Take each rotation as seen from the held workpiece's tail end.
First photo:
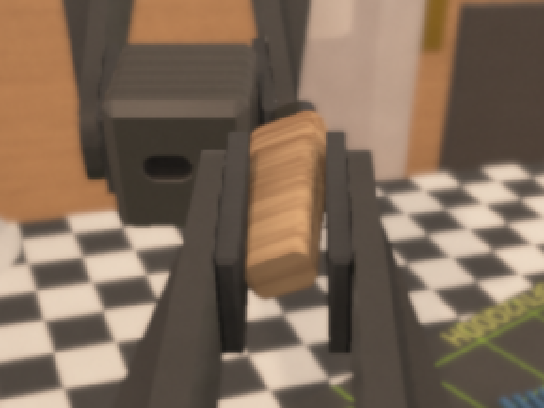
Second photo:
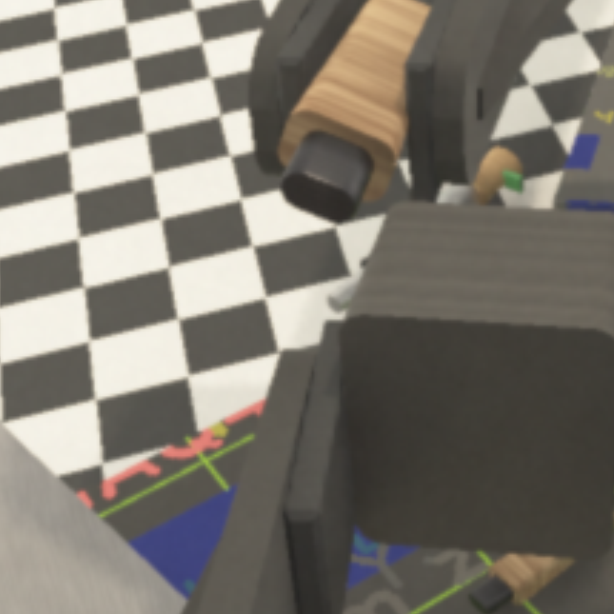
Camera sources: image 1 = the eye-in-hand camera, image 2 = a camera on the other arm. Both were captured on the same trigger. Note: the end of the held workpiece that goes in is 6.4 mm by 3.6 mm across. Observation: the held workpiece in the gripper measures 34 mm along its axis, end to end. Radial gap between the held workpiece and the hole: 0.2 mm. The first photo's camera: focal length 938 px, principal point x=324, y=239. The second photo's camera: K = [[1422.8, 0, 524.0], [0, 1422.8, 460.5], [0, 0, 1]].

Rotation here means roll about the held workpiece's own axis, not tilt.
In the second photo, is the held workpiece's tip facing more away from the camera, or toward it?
Toward
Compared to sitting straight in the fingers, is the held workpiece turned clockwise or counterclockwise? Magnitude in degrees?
22 degrees counterclockwise
